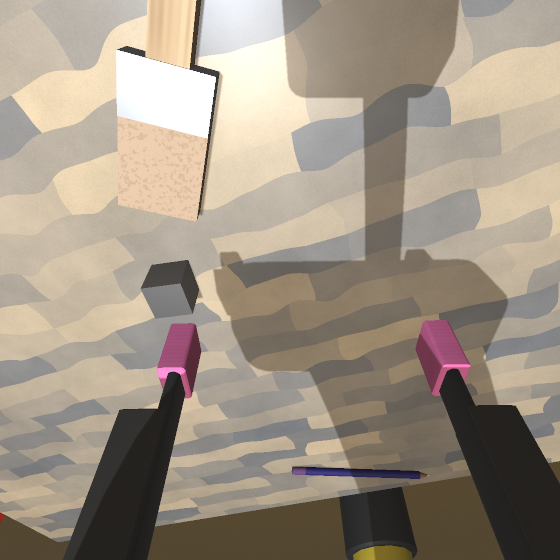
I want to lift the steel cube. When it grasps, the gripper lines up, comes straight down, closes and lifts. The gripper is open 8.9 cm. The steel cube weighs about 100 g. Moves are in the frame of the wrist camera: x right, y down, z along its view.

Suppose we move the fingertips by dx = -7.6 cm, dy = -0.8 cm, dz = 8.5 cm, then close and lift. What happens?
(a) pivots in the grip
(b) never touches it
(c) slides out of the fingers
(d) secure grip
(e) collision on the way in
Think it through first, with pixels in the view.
Open fingertips: (107, 304) and (248, 302)
Their height above the table: 1.0 cm
Way in: clear.
The fingers overlap it by 1.3 cm from their tips.
Width at the pads: 2.3 cm
Once gripped, the pads press on it head-on.
Weight: about 100 g
Center of mass: (171, 289), 1.0 cm horizontally from the middle of where it's gripped
The pads can hold that.
Answer: d
